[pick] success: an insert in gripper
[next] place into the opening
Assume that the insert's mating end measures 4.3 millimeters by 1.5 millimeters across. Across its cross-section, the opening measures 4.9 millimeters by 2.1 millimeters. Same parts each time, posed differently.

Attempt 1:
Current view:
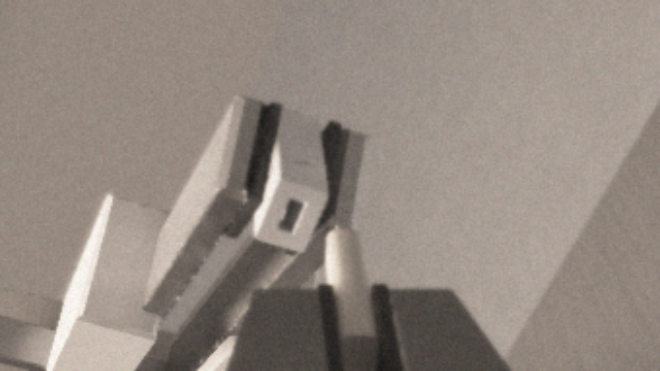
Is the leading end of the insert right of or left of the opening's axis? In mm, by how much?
6.5 mm right
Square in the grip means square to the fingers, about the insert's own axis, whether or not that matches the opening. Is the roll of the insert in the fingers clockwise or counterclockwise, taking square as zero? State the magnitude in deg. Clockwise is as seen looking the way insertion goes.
0°
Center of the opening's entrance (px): [291, 216]
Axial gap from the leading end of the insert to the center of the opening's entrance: 0.2 mm

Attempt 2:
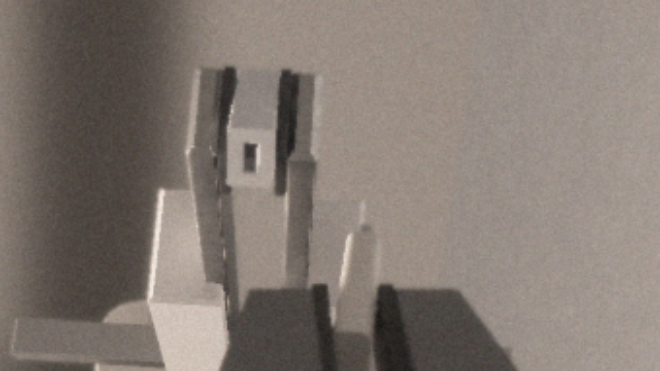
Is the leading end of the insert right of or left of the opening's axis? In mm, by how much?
17.4 mm right
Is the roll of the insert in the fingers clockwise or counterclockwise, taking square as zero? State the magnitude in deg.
0°
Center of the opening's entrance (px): [250, 158]
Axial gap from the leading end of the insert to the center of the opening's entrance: 22.1 mm

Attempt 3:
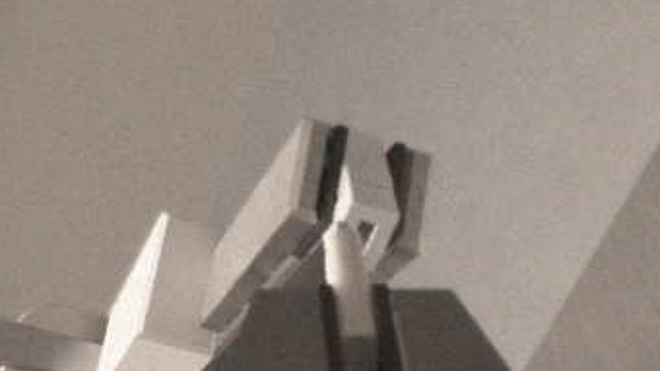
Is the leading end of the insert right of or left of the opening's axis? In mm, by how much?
2.9 mm left
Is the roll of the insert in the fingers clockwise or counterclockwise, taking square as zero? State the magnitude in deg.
0°
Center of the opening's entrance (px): [362, 237]
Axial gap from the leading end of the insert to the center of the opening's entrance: 1.0 mm

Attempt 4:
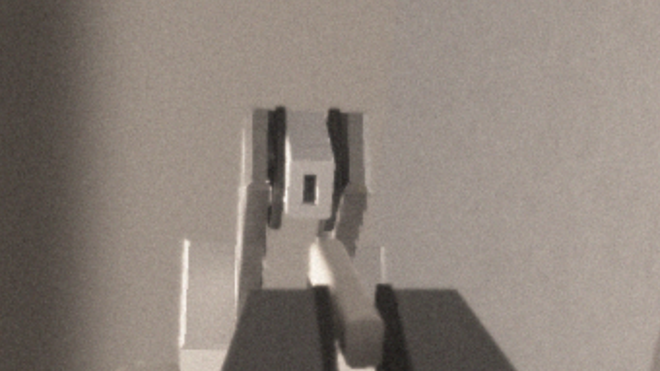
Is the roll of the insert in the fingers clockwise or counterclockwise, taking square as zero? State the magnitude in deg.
0°
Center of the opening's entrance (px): [310, 189]
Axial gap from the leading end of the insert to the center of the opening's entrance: 26.7 mm

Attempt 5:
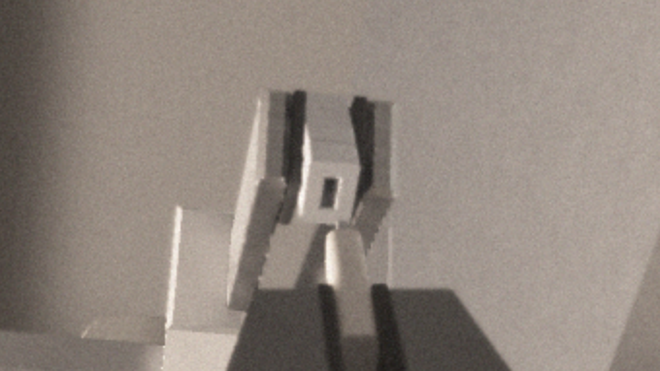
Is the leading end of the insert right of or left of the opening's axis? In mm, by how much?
0.8 mm right
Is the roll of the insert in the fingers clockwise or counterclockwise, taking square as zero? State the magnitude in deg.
0°
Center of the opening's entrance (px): [329, 193]
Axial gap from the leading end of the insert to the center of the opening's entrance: 8.5 mm
